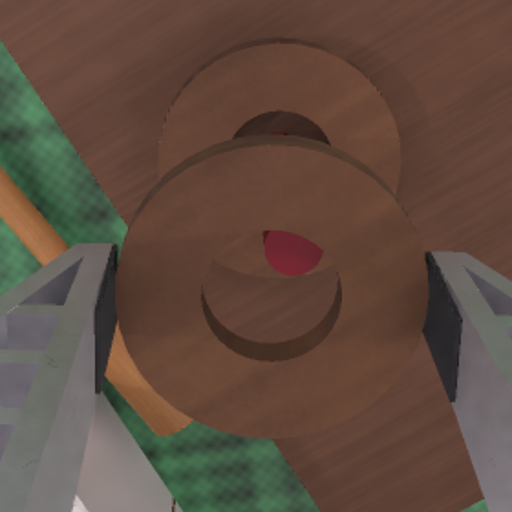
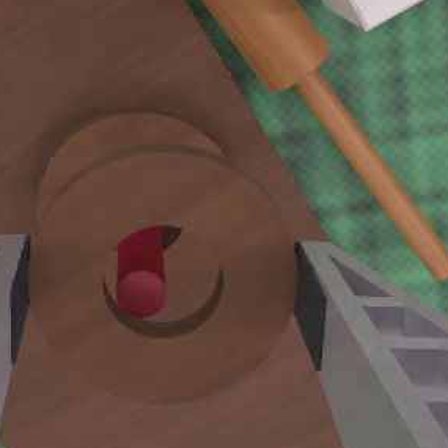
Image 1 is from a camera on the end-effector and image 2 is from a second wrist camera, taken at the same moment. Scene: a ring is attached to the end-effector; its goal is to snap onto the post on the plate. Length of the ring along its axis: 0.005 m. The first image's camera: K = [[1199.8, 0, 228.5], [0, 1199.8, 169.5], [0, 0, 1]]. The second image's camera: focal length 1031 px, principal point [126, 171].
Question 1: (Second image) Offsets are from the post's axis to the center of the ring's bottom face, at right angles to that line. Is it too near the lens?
Yes
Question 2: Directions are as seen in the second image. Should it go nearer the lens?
No
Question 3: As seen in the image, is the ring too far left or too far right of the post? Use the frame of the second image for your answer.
Too far right
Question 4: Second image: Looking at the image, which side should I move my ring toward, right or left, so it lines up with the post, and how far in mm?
Left, 3.0 mm
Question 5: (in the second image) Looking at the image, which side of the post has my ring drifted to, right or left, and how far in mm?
Right, 3.0 mm
